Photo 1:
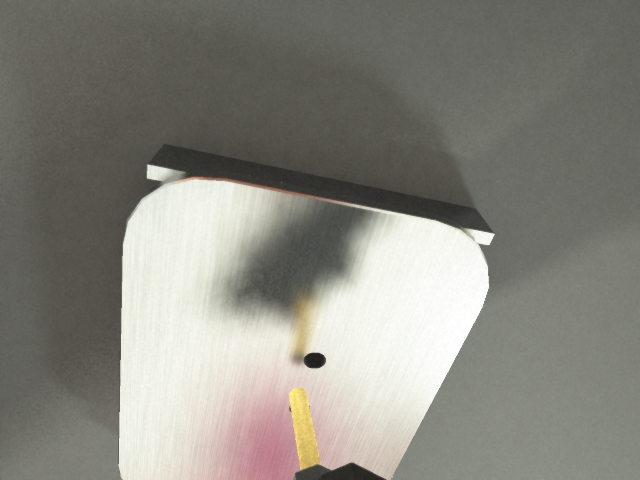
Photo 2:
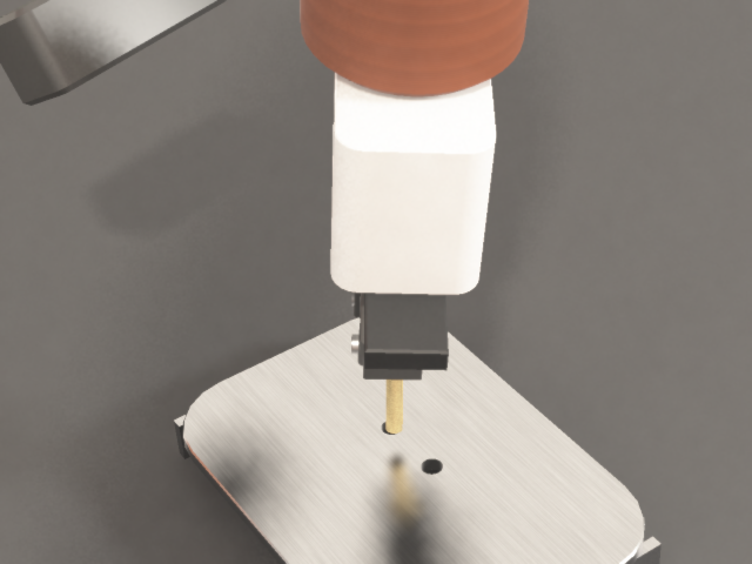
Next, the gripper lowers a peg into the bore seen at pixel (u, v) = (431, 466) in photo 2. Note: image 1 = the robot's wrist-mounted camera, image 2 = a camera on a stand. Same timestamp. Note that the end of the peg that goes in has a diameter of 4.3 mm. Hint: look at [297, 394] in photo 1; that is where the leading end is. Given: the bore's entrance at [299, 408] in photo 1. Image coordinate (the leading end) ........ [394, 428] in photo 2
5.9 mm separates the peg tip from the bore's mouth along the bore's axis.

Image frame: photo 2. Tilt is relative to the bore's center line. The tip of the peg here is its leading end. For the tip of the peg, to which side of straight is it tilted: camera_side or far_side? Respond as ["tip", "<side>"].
["tip", "camera_side"]

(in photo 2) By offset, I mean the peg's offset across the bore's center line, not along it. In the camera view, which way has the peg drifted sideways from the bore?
To the left

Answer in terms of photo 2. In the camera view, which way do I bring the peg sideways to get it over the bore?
To the right

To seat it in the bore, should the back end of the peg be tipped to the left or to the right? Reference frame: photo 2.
left

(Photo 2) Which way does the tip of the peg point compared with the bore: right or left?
Left

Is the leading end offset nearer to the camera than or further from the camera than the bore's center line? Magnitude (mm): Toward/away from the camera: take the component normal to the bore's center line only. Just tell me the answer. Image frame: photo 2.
8.5 mm further

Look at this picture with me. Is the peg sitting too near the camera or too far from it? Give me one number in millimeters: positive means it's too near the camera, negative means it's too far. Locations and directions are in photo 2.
-8.5 mm

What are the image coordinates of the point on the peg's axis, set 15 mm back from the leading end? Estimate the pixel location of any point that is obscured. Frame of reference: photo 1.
[307, 446]

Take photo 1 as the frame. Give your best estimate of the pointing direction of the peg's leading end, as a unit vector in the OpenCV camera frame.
[-0.18, -0.45, 0.88]

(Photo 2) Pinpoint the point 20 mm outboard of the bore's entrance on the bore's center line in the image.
[429, 409]

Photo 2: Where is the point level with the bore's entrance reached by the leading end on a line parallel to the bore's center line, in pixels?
[395, 445]

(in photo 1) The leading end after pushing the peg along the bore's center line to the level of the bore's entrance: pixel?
[297, 375]
